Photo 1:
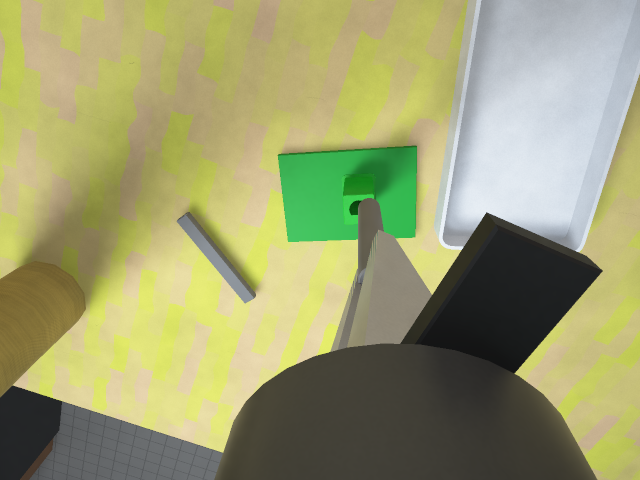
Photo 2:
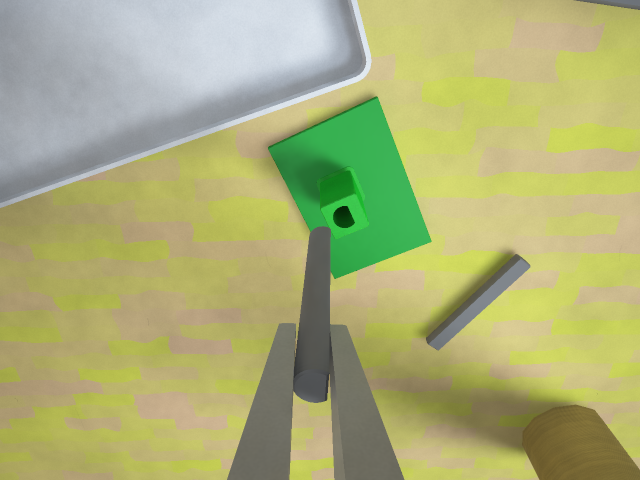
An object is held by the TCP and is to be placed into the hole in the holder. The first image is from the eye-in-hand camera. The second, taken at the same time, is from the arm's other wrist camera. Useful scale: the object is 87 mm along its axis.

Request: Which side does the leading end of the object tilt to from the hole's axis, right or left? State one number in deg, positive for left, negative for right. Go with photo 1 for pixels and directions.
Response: 0
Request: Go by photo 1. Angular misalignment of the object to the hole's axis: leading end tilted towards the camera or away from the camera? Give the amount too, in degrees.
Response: Away, 2°
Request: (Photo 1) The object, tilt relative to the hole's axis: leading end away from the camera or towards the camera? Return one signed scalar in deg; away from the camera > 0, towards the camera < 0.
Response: +2
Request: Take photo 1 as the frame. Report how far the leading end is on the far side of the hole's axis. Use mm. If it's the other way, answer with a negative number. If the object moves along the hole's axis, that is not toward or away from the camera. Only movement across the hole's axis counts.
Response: -10.1
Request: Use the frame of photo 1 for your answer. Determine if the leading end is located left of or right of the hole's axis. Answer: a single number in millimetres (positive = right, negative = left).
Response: +5.9
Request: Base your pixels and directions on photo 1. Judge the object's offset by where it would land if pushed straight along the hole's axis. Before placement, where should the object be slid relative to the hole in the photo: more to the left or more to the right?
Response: It should be slid more to the left.
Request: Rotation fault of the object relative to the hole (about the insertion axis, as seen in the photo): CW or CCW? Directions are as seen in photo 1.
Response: CW
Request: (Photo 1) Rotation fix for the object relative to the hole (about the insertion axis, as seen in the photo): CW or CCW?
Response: CCW
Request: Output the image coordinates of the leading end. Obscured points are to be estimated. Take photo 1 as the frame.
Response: (369, 208)
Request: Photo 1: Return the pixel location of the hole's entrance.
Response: (359, 209)
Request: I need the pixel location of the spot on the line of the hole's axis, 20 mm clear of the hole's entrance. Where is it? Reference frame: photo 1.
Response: (359, 221)
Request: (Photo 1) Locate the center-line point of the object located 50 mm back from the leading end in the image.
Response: (371, 242)
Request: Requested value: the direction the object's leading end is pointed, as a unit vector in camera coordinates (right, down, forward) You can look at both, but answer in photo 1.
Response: [0.10, -0.37, 0.92]
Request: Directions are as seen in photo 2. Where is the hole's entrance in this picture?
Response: (344, 217)
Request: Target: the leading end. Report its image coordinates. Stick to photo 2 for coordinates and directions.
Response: (322, 237)
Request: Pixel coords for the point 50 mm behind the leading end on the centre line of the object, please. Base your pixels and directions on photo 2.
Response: (319, 303)
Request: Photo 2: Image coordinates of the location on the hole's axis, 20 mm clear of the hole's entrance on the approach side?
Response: (347, 233)
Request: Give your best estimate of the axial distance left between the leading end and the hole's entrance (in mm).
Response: 26.3 mm
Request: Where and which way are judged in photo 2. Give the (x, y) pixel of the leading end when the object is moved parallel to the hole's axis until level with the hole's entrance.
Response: (322, 215)
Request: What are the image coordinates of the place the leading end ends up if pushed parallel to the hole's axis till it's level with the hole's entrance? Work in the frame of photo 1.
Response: (368, 193)
